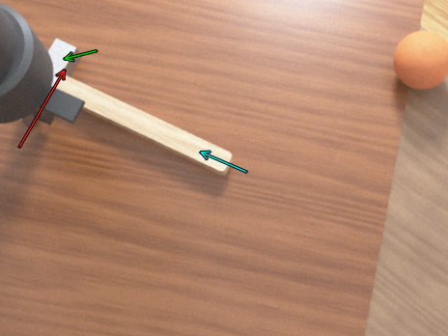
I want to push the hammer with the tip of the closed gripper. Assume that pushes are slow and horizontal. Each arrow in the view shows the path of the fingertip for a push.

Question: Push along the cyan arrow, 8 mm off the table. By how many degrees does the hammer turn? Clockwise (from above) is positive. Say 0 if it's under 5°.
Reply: 0
